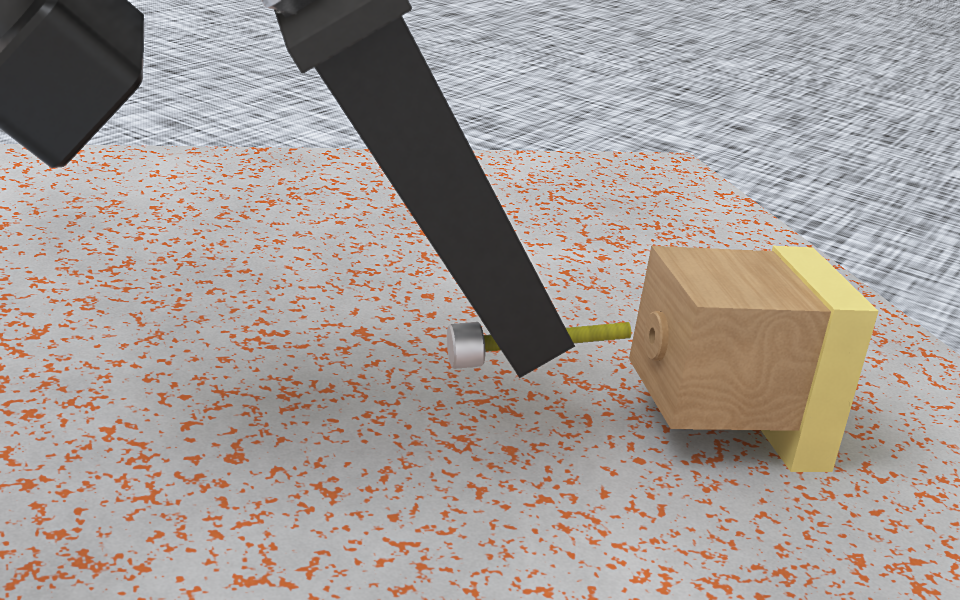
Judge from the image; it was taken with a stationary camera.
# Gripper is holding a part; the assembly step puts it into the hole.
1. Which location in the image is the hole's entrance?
[652, 335]

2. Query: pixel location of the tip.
[628, 330]

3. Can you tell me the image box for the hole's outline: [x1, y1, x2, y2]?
[649, 327, 655, 344]

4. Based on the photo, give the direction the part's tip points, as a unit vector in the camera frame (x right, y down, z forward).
[0.98, -0.08, 0.17]

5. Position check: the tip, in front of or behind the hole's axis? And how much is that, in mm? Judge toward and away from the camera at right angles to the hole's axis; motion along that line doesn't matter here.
1.0 mm behind

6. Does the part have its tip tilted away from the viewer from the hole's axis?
No

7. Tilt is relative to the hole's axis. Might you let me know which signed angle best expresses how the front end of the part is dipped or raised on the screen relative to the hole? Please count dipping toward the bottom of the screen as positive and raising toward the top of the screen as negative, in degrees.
-7°

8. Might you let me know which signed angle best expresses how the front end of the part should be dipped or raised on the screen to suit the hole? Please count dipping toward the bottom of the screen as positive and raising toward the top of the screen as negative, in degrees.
+7°

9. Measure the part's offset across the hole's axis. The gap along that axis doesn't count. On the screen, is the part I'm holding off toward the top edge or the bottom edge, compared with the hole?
top

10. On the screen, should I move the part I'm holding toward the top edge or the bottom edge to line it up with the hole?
bottom
